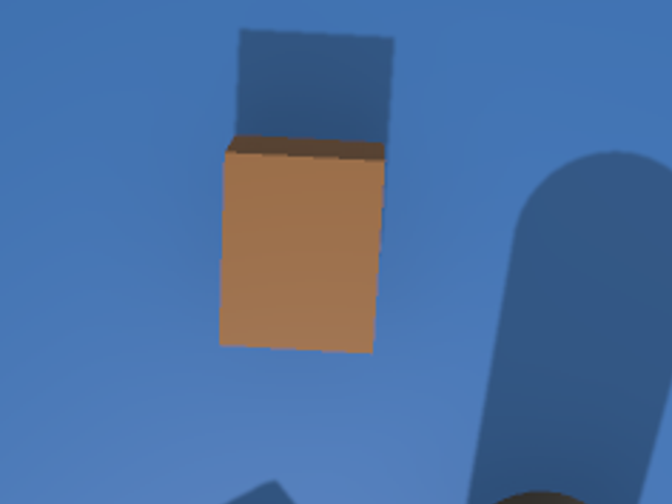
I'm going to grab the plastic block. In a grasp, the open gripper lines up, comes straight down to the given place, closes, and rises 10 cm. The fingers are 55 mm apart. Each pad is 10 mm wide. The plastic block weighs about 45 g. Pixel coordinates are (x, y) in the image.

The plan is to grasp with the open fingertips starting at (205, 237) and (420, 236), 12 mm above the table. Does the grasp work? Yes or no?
Yes
